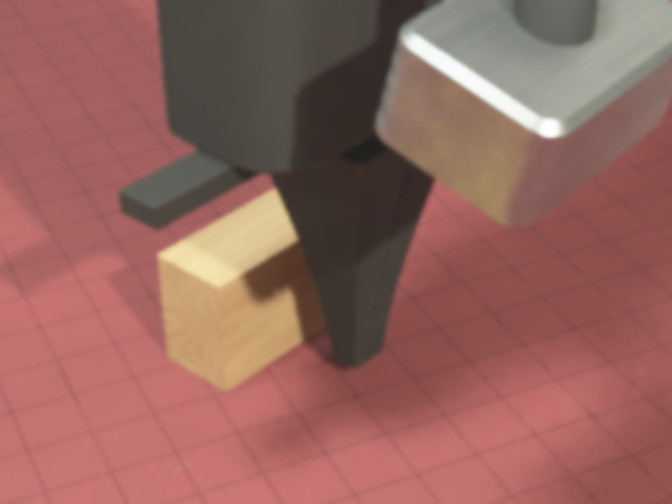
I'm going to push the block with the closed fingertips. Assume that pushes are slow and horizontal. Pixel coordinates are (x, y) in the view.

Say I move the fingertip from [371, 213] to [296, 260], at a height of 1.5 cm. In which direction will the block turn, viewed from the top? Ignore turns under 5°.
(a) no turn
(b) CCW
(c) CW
a
